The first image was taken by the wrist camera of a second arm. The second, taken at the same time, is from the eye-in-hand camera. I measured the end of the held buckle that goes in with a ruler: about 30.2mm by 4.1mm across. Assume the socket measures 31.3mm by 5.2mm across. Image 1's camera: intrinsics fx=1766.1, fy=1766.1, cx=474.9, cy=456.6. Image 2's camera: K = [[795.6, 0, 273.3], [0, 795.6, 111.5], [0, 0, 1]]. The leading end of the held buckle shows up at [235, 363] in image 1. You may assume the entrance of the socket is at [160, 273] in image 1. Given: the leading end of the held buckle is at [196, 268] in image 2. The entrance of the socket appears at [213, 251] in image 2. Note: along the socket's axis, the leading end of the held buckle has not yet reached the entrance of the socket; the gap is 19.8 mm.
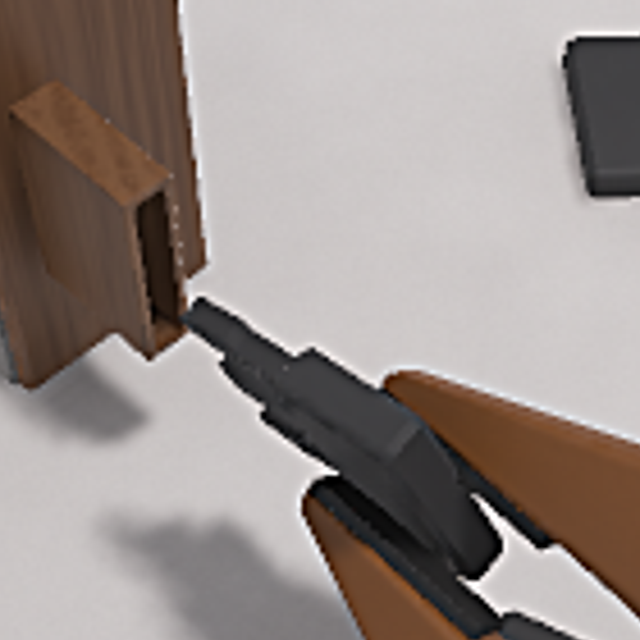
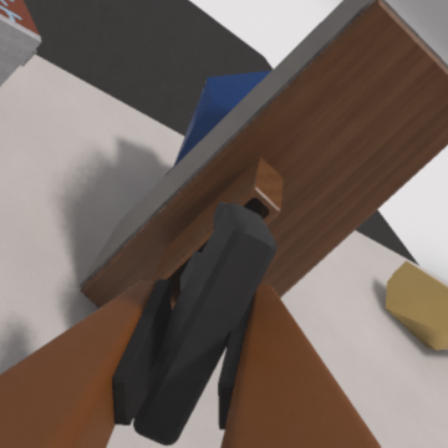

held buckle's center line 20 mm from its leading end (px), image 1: [339, 432]
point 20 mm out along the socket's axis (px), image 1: [260, 359]
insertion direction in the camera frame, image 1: [-0.72, -0.60, 0.34]
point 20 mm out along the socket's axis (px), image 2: [201, 291]
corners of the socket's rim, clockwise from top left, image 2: [156, 289], [254, 195], [271, 211], [173, 304]
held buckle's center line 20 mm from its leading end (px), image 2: [200, 298]
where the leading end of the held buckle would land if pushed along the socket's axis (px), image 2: [208, 230]
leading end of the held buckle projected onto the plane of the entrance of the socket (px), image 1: [135, 276]
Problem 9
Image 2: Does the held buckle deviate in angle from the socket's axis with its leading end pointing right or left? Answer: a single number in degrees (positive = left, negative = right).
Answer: 6
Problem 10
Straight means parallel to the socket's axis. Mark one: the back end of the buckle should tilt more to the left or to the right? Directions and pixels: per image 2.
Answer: left
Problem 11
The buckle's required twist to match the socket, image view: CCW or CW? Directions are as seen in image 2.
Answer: CW
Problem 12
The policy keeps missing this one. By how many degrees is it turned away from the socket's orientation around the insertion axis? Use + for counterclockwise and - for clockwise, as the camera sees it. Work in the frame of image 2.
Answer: 16°
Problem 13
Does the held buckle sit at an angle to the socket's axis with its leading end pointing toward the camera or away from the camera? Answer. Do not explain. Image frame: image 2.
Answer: away
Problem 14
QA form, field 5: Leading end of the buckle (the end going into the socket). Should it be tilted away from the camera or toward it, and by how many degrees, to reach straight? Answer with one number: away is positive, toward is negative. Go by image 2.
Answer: -12°
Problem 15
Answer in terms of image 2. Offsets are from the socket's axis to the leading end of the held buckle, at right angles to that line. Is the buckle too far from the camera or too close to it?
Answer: Too close to the camera, by 4.4 mm.
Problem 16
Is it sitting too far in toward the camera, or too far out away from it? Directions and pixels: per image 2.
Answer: Too far in toward the camera
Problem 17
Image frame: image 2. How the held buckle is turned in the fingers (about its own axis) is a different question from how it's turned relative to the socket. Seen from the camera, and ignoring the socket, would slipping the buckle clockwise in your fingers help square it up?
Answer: No
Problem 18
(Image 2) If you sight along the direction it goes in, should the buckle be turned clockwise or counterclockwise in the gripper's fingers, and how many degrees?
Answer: Counterclockwise, 27 degrees
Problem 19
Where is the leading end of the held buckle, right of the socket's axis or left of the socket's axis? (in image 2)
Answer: left
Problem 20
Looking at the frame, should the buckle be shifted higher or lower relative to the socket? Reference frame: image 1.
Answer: Higher
